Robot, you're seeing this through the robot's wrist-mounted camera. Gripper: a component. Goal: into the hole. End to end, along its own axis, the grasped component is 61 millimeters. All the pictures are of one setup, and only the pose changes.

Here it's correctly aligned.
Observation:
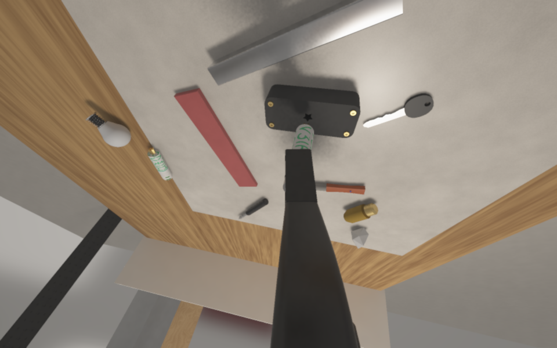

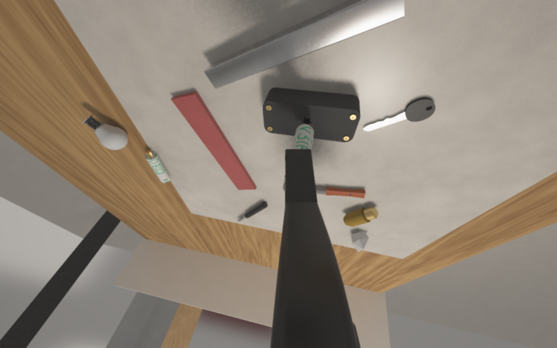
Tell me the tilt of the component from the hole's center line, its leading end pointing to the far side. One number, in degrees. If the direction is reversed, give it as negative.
-0.1

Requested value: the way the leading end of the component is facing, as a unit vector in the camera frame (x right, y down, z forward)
[0.21, -0.77, 0.61]

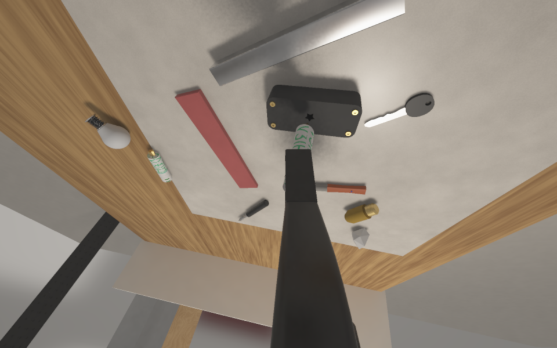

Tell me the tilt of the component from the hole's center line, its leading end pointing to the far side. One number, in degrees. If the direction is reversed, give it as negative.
-0.7

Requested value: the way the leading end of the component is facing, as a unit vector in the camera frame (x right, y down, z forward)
[0.21, -0.77, 0.61]

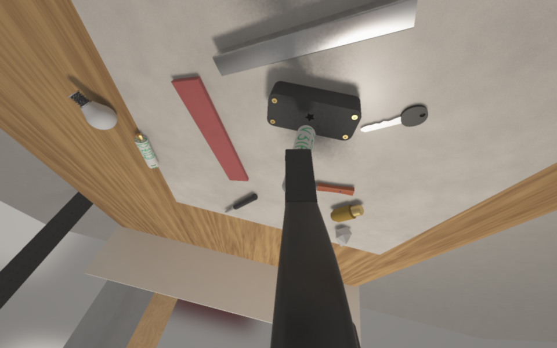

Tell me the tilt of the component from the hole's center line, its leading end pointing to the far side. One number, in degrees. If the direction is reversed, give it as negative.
1.1

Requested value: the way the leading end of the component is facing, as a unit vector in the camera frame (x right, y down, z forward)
[0.24, -0.75, 0.62]

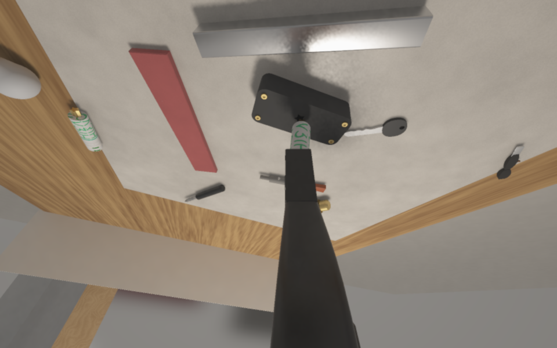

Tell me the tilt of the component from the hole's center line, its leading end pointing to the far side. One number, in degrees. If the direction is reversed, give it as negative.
0.0

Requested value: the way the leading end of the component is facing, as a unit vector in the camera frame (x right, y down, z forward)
[0.12, -0.82, 0.56]

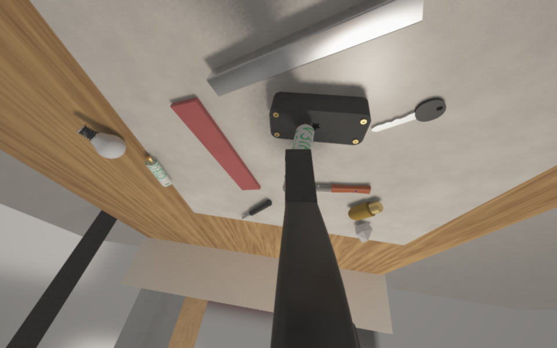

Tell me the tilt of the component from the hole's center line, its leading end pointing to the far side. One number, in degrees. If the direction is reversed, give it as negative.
4.0

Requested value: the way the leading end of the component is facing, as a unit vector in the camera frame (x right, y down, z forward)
[0.21, -0.77, 0.61]
